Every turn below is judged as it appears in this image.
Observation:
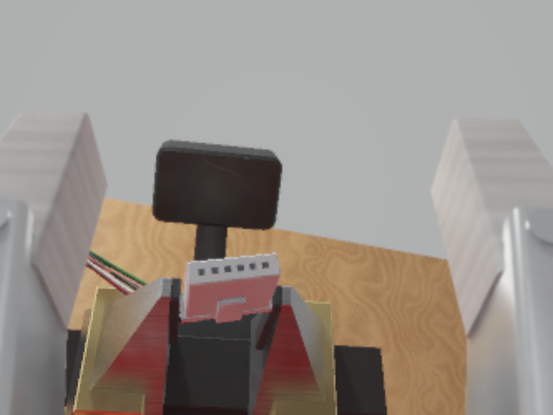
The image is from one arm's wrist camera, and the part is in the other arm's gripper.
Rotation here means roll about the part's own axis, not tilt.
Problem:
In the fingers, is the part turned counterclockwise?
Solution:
Yes
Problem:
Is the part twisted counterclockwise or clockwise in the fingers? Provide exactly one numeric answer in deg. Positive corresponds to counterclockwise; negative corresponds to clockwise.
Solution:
11
